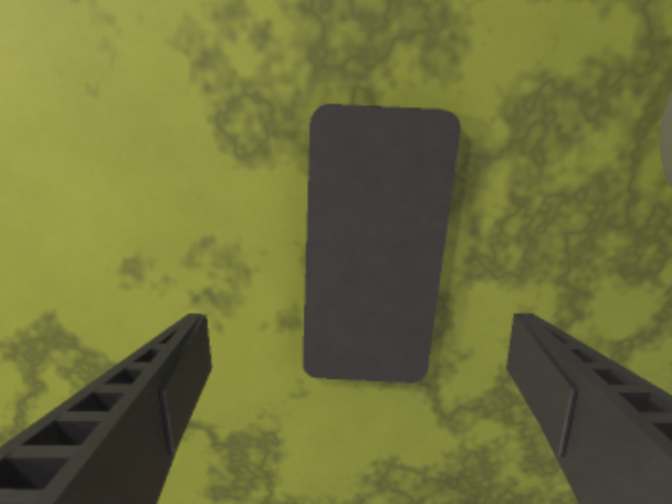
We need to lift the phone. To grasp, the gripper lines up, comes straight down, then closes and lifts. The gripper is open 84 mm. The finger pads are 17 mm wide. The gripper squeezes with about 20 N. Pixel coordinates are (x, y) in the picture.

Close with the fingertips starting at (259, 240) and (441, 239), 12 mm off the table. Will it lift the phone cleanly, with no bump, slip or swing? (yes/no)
no
